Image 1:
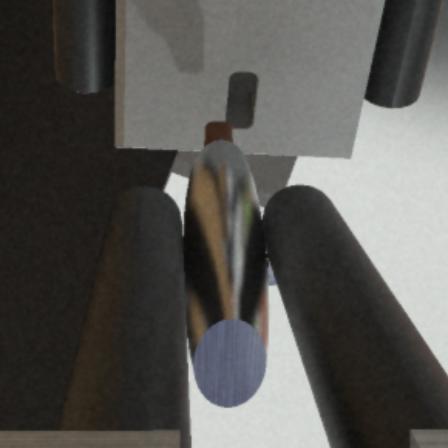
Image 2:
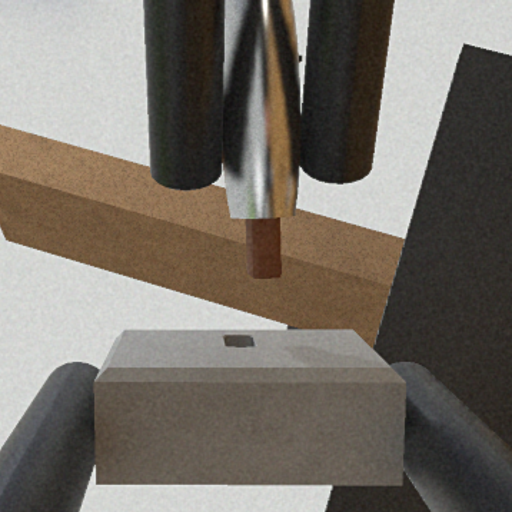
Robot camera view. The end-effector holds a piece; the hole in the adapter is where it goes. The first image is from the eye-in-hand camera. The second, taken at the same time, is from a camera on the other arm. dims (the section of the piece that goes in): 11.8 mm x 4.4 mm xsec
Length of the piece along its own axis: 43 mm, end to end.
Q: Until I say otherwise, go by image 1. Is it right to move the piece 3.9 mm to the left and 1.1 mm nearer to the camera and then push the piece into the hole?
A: No. That move goes the wrong way. Swing the piece's back end 2° to the left, pivoting on its tip. Roll it 3° clockwise, as seen from its back end. Shift the piece 3.9 mm to the right and 1.1 mm nearer to the camera. Then guide it straight in.
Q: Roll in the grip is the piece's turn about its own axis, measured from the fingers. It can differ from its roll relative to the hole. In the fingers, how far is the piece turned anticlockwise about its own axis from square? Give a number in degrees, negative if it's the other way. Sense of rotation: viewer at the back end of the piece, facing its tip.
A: 0
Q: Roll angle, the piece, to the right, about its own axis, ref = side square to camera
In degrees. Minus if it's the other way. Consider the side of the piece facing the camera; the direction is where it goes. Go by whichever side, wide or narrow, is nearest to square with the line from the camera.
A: +3
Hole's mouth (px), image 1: (241, 101)
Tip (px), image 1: (217, 147)
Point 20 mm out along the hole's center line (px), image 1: (243, 184)
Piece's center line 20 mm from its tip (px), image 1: (222, 239)
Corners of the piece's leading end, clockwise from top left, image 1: (205, 121), (231, 120), (229, 172), (204, 172)
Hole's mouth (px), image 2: (239, 340)
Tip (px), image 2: (263, 275)
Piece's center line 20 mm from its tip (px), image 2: (260, 145)
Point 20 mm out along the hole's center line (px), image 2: (240, 211)
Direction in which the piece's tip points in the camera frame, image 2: [0.04, 0.98, 0.17]
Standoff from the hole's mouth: 10.1 mm
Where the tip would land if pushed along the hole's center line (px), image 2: (263, 339)
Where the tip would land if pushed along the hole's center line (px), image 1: (217, 107)
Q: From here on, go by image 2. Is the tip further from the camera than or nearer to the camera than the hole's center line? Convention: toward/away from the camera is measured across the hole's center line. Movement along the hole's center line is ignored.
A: Further
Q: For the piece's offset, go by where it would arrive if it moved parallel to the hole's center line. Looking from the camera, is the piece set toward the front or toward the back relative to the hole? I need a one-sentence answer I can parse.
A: It is set toward the back.
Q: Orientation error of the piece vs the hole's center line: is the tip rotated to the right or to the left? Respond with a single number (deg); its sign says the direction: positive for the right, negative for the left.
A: +2
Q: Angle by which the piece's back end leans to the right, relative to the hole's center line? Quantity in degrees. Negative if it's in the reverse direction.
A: -2
